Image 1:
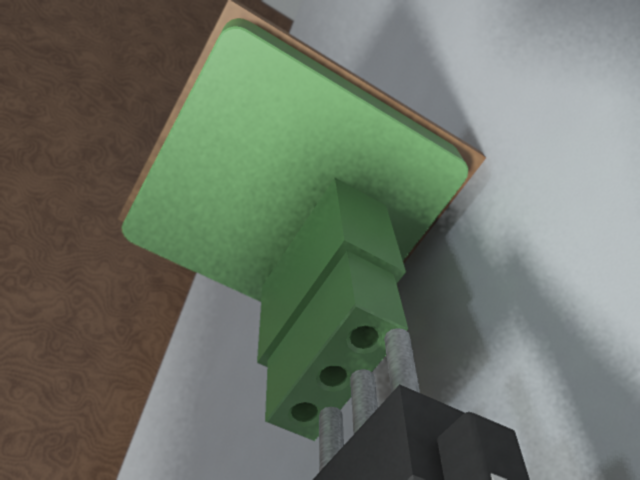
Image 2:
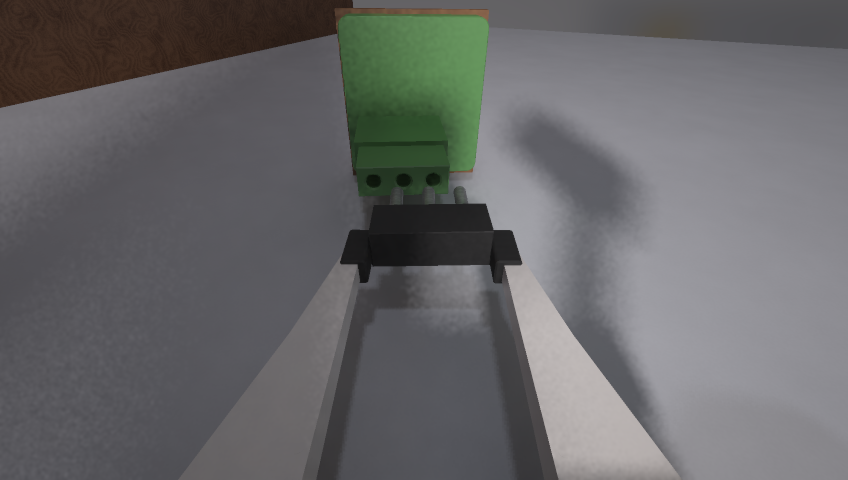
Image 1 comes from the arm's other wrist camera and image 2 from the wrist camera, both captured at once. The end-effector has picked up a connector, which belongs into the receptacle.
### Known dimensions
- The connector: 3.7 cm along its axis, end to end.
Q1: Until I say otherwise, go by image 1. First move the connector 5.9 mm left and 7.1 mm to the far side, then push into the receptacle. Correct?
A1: No. Tilt the connector's back end 3° right and 3° to the near side, pivoting on its leading end. Then make that move, and push it straight in.

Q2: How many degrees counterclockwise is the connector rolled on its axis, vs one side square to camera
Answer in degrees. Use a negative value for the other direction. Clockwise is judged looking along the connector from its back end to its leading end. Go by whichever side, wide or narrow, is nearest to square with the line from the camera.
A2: -36
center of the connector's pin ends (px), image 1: [362, 378]
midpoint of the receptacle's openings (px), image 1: [333, 378]
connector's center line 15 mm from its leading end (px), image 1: [367, 440]
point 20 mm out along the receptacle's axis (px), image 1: [340, 452]
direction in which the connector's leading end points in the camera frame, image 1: [0.00, -0.55, 0.83]
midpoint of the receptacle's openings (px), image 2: [403, 181]
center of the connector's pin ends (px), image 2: [428, 191]
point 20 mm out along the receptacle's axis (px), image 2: [405, 207]
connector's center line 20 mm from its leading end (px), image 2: [429, 220]
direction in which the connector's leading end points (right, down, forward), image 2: [-0.01, -0.59, 0.81]
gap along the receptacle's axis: 8.7 mm
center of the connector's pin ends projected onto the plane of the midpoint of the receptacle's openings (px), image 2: [426, 181]
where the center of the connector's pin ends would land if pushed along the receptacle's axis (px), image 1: [358, 349]

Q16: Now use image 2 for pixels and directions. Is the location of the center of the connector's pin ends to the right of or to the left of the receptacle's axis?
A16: right

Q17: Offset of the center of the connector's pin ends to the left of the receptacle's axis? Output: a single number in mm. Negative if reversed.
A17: -9.1
